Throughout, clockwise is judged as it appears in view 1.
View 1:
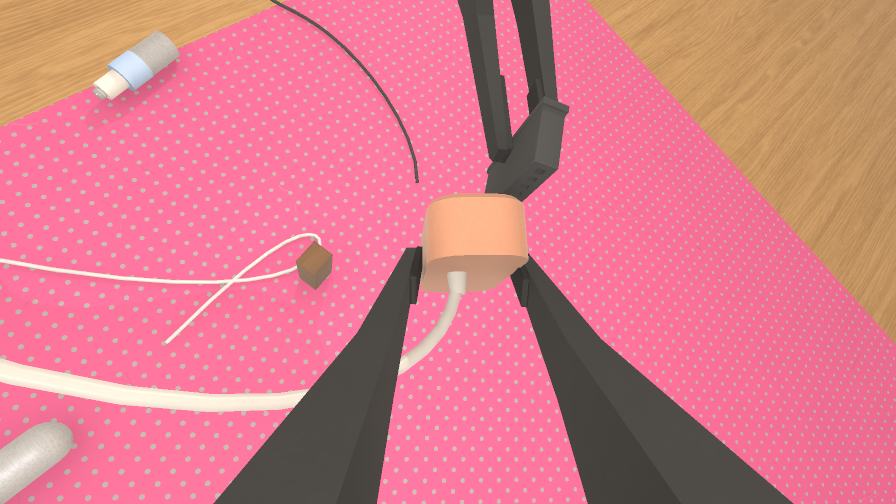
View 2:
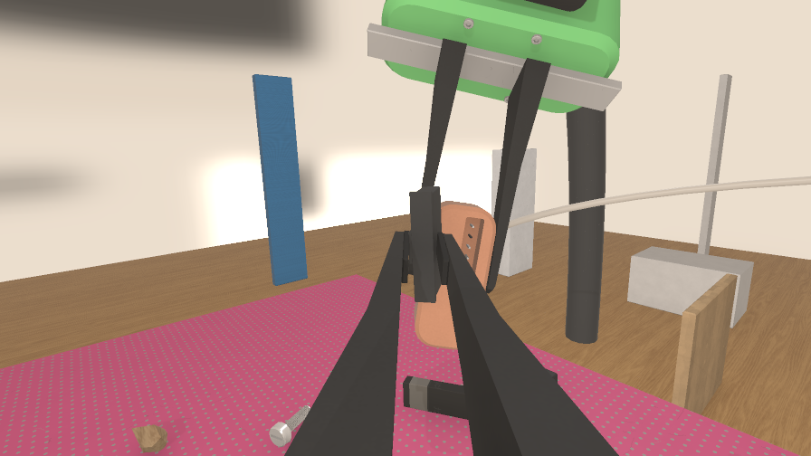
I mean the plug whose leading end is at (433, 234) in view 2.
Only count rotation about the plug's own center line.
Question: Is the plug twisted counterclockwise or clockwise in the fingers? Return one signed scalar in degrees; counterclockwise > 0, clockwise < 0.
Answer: -6
